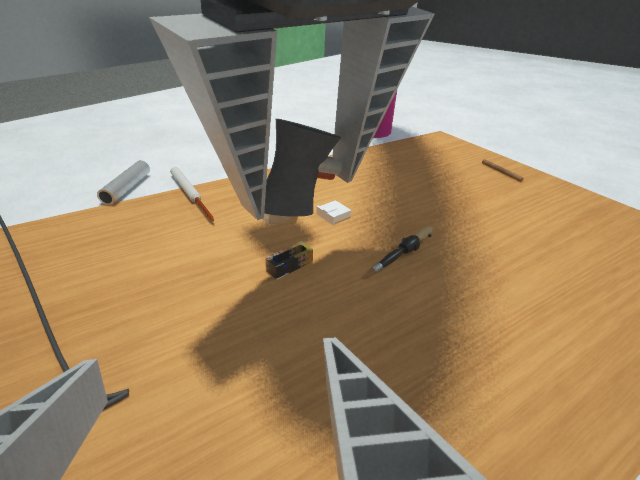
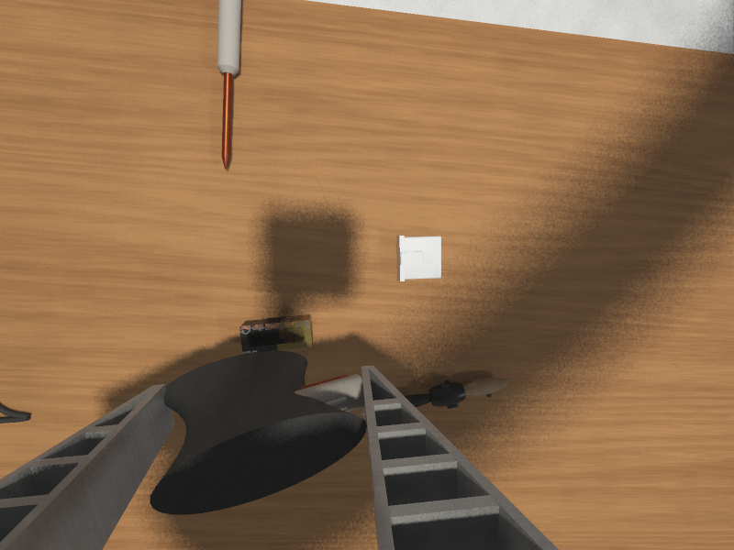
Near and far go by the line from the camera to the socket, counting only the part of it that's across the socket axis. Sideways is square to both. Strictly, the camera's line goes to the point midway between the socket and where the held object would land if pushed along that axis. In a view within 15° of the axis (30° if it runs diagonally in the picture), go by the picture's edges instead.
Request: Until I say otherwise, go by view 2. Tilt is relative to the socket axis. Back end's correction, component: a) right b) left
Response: b
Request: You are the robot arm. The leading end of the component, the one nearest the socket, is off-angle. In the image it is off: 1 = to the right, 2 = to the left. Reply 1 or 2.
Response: 2
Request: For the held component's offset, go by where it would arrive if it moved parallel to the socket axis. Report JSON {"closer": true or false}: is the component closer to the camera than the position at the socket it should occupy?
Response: {"closer": false}
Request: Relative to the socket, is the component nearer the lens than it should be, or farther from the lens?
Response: Farther
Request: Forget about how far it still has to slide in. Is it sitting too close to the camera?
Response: No
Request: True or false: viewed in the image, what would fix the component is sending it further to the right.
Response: True
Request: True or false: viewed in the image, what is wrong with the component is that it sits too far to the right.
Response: False
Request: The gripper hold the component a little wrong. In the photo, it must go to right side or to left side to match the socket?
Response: Right side
